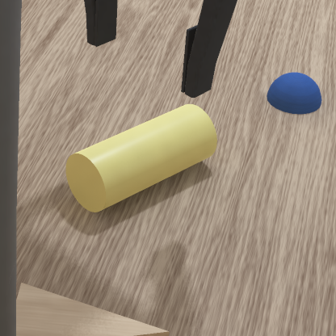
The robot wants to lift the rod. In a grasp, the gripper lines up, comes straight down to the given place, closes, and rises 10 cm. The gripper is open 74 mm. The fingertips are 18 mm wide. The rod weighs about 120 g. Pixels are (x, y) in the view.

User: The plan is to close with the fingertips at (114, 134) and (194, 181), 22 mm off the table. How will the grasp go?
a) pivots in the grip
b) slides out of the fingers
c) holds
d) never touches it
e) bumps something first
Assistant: c
